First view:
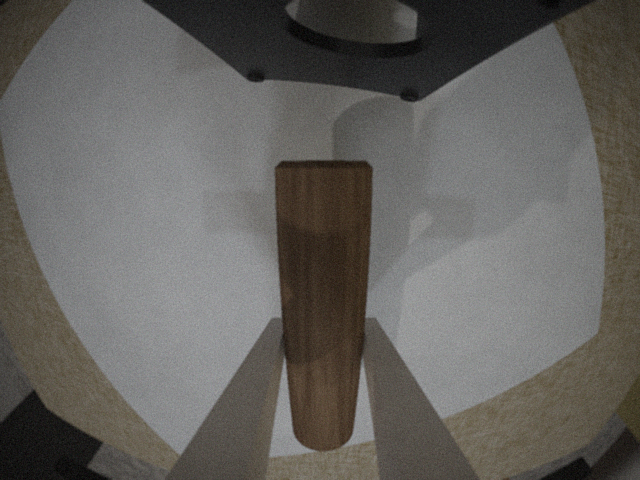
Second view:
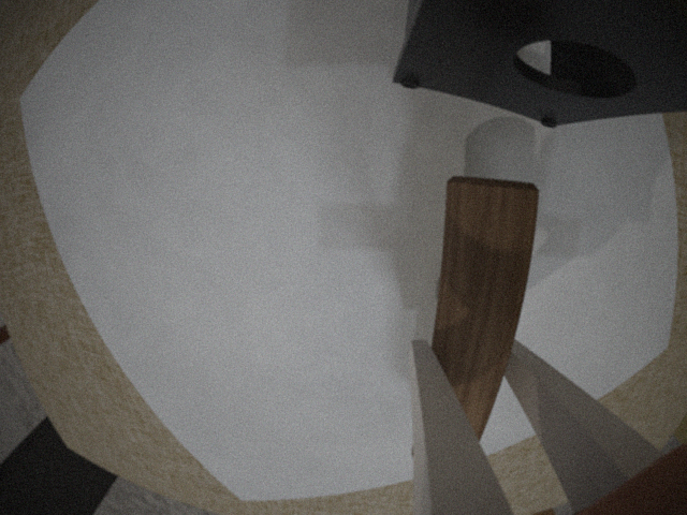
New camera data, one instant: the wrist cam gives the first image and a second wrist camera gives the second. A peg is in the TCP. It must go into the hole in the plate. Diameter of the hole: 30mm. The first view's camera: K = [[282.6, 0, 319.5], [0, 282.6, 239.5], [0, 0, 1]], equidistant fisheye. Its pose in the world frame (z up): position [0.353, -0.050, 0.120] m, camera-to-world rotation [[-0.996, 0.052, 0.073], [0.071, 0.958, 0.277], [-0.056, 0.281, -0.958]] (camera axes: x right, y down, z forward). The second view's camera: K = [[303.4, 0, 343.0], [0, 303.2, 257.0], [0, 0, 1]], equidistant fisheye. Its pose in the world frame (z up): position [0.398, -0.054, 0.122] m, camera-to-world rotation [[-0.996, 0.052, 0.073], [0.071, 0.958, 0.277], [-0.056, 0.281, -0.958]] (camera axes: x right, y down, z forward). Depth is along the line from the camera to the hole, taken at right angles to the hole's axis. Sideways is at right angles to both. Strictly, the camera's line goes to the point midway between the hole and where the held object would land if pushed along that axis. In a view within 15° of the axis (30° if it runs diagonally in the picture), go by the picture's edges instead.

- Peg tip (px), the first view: [323, 160]
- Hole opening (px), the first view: [356, 30]
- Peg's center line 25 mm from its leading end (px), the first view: [323, 240]
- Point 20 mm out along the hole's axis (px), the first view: [343, 123]
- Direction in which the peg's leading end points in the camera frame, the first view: [0.00, -0.96, -0.28]
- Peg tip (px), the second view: [493, 178]
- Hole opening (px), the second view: [575, 73]
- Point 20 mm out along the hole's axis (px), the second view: [569, 155]
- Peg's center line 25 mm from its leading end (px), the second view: [486, 257]
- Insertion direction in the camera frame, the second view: [0.13, -0.95, -0.29]
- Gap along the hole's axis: 27.9 mm
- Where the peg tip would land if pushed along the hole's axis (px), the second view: [504, 93]
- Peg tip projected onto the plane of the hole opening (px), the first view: [336, 71]
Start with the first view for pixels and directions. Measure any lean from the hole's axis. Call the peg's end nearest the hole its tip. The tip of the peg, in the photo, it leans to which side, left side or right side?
left
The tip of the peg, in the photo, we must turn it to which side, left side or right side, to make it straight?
right
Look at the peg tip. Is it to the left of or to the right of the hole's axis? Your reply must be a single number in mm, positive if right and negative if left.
-3.4
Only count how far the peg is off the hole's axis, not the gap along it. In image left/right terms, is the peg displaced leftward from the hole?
Yes
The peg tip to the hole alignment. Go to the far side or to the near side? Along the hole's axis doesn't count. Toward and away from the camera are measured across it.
Near side
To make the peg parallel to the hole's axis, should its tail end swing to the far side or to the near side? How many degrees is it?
0.3° to the far side
